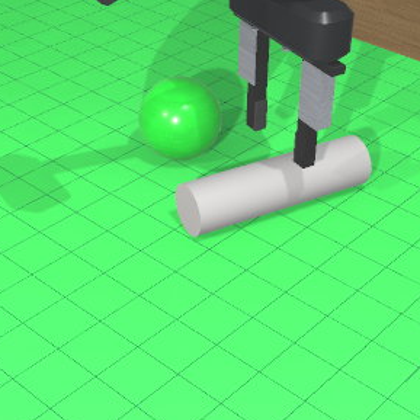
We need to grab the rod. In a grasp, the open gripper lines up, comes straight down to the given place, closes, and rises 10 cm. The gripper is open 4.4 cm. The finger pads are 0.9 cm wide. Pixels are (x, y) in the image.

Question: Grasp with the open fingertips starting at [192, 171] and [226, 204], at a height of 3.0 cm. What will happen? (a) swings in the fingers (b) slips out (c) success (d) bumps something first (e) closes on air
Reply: b
